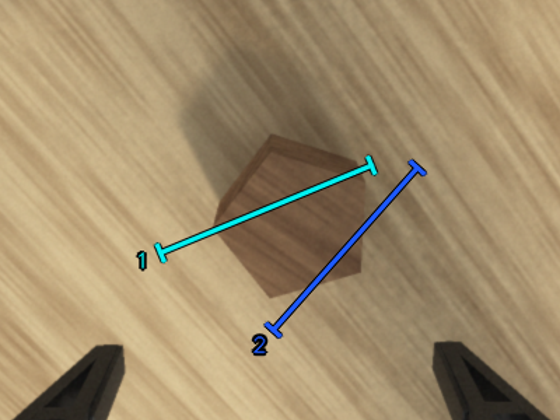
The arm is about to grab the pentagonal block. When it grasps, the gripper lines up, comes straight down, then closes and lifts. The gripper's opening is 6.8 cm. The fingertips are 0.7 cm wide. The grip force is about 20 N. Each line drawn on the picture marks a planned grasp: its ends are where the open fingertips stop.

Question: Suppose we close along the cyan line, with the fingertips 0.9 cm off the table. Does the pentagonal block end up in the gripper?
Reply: Yes
